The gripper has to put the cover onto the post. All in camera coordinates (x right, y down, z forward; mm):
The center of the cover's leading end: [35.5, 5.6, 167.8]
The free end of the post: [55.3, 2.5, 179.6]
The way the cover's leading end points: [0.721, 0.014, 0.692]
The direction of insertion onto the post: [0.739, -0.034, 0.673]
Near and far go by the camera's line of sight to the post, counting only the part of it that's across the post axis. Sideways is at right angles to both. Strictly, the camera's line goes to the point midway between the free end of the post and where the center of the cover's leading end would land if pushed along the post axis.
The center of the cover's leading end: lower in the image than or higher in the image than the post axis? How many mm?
lower, 1.9 mm
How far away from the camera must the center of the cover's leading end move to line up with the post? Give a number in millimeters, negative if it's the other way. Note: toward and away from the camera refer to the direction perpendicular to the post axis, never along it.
-4.8
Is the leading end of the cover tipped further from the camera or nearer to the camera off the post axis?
further
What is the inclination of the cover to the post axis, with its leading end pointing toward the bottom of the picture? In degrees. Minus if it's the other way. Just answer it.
3
